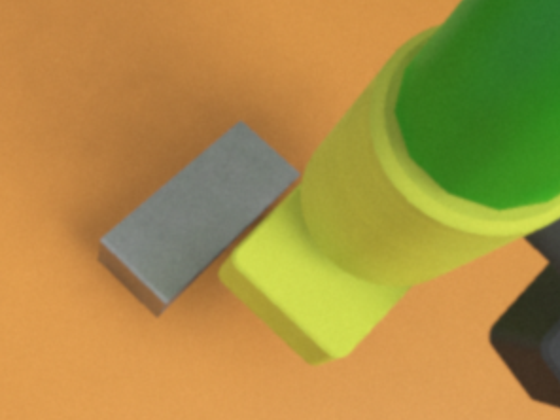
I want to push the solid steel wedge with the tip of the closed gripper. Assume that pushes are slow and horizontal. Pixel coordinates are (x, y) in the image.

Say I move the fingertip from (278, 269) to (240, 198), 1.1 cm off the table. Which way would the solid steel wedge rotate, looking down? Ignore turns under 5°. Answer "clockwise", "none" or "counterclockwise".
counterclockwise

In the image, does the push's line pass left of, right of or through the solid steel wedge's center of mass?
Right of it

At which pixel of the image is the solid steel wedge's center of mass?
(182, 230)

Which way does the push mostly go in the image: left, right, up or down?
up
